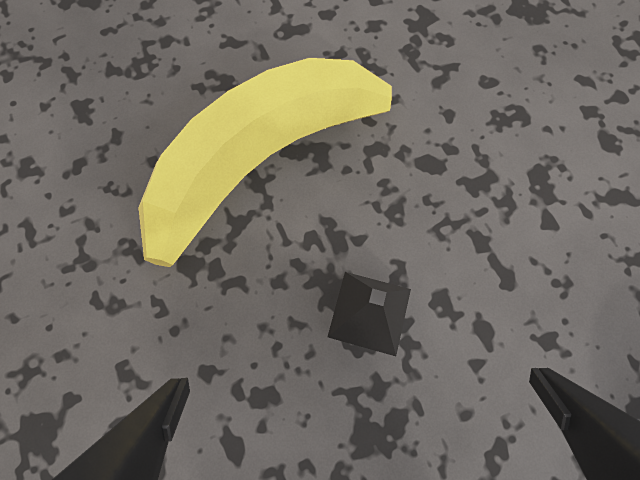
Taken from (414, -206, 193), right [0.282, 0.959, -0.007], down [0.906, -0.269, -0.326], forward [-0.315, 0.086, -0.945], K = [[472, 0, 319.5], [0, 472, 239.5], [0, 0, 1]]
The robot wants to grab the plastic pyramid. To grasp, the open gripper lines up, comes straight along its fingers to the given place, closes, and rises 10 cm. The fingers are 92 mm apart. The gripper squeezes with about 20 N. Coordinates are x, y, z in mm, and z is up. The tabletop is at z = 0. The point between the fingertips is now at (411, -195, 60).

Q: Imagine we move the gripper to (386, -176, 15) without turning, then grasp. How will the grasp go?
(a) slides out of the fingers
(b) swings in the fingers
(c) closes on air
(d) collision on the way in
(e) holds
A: e

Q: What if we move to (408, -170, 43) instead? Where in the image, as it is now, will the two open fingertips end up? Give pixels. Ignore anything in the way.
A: (280, 353) and (576, 344)

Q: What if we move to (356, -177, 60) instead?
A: (210, 187) and (506, 179)

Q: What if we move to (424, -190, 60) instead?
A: (216, 427) and (566, 417)
